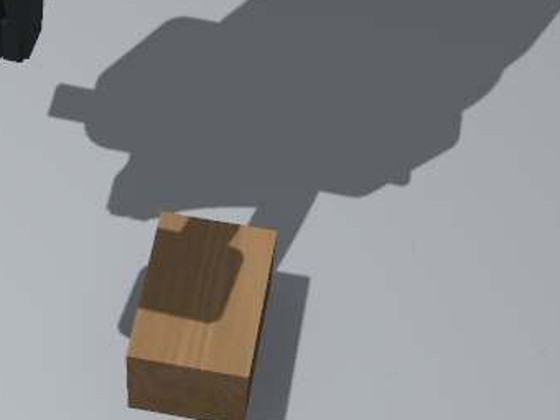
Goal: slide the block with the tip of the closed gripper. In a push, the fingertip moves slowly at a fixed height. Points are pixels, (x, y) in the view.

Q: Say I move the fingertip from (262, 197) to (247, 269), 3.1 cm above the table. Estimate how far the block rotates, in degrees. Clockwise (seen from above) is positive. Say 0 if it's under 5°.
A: 11
